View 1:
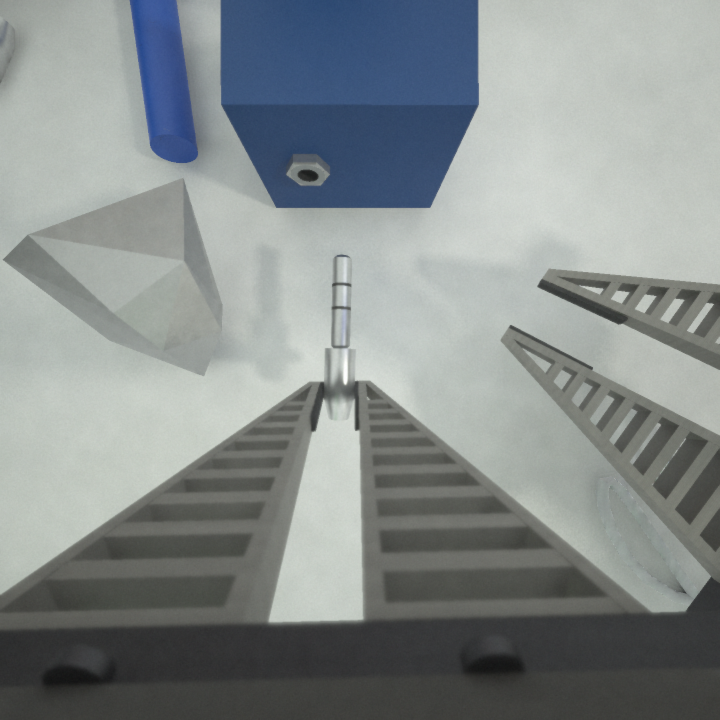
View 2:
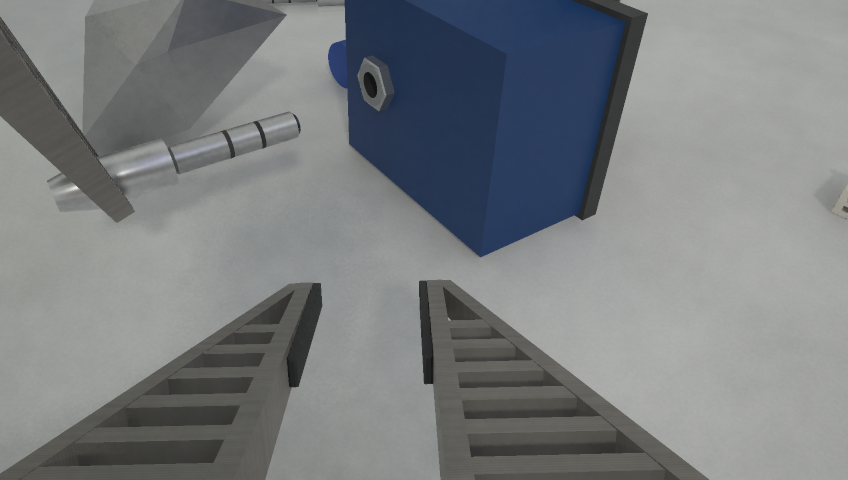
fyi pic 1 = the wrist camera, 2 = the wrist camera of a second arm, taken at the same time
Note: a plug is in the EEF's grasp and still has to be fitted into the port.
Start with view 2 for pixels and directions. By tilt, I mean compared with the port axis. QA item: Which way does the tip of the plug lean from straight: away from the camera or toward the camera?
The tip leans 2° toward the camera.
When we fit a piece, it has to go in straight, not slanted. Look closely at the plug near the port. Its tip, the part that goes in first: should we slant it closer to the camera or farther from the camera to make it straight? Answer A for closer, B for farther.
B
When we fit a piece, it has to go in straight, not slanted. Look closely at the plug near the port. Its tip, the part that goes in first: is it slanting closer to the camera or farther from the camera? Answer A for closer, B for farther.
A
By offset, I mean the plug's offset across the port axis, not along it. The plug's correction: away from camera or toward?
Away from the camera.
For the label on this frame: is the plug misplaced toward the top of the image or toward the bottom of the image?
Bottom
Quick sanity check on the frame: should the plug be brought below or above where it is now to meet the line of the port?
Above
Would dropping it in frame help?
No
